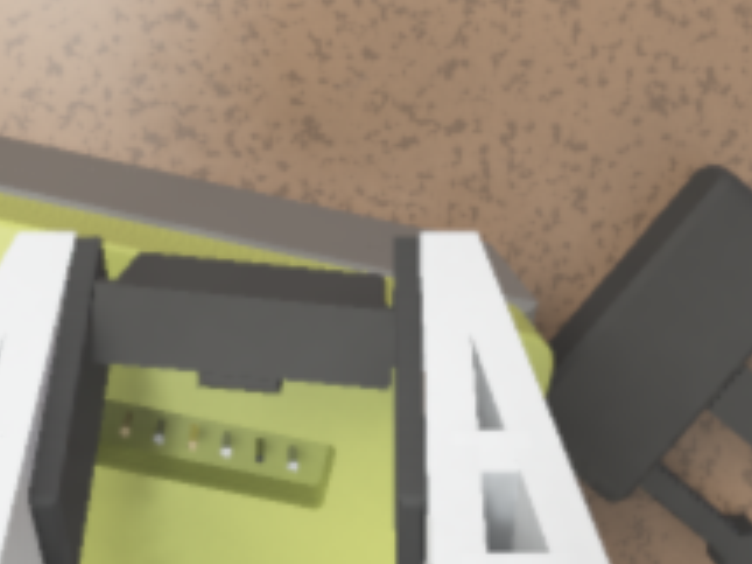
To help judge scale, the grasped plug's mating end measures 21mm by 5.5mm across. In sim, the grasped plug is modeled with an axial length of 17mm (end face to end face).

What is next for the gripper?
Tilt the grasped plug's rear end 4° right, pivoting on its leading end. Turn it 8° clockwise, as seen from its rear end. Shift the grasped plug 4.4 mm left and 14.6 mm toward the bottom of the picture. Then slide it straight in.
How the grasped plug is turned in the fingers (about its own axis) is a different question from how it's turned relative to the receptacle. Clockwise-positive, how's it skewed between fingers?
+6°
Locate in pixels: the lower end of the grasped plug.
(258, 294)
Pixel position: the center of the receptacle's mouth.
(209, 454)
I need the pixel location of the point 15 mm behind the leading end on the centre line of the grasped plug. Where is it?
(244, 332)
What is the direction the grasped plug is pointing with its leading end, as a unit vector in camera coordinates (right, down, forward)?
[0.00, -0.11, 0.99]
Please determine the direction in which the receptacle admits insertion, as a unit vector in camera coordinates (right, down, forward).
[-0.08, -0.13, 0.99]
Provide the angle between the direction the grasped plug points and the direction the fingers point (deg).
36°
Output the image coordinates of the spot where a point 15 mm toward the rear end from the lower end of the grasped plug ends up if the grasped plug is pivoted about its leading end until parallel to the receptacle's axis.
(260, 336)
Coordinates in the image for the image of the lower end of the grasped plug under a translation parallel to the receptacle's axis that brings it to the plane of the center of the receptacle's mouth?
(258, 287)
